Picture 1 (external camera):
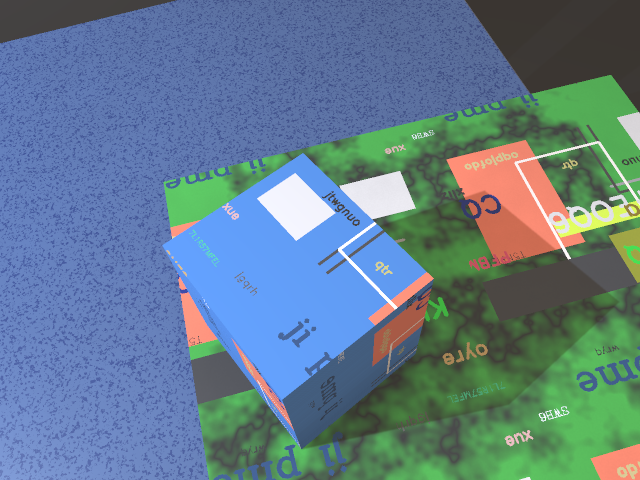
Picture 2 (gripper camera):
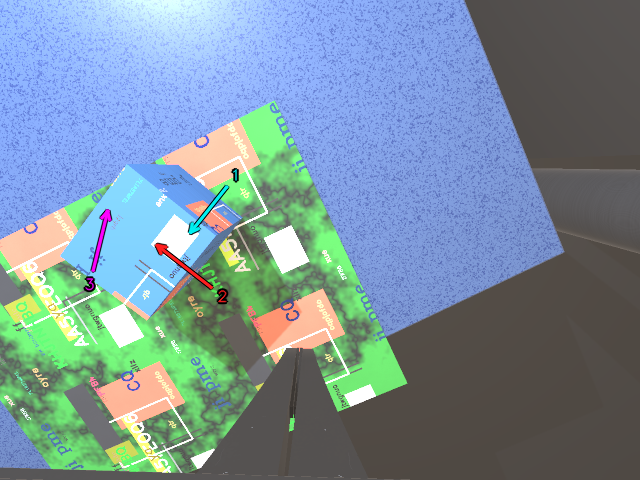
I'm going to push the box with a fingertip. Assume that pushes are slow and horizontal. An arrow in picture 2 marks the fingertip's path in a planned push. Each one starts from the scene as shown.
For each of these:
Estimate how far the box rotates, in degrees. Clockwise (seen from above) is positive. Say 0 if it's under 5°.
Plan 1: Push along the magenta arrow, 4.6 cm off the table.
35
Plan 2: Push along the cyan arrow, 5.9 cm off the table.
13
